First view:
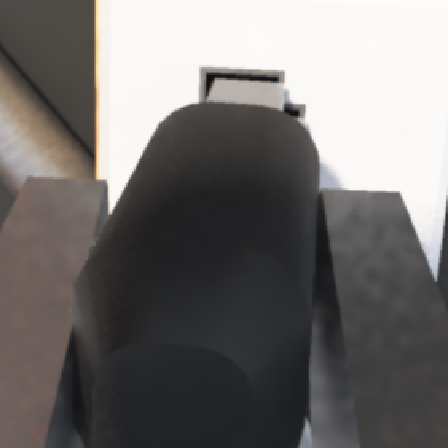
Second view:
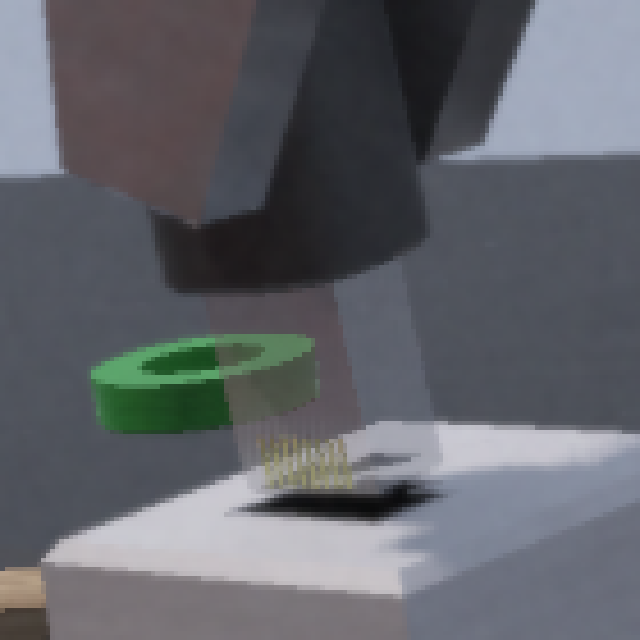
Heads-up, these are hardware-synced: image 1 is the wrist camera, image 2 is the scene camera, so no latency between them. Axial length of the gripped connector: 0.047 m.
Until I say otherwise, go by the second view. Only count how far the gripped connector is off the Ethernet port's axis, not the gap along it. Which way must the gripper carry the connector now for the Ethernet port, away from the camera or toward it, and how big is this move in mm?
Toward the camera, 0.6 mm.
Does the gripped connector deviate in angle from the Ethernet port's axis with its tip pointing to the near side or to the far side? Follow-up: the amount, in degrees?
far side, 1.7 degrees
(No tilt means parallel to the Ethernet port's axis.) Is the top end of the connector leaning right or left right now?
Left
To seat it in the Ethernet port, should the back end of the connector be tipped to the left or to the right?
right
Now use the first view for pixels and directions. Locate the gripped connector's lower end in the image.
(247, 137)
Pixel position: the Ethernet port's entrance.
(239, 132)
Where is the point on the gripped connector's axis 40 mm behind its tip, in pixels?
(190, 356)
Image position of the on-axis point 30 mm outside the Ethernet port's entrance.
(229, 284)
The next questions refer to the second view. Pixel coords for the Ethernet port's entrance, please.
(341, 503)
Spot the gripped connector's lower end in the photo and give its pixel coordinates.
(345, 478)
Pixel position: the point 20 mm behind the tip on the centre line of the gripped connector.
(281, 191)
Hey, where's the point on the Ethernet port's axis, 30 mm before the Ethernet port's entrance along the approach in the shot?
(277, 61)
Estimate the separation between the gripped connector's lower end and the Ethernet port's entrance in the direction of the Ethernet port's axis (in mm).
1.5 mm
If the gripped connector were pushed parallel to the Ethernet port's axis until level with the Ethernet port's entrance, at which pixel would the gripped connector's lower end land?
(348, 499)
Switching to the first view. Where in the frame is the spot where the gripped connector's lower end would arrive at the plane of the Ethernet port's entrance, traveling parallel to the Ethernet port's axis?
(247, 132)
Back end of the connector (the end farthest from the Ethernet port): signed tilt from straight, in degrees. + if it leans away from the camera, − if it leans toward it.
-1.9°
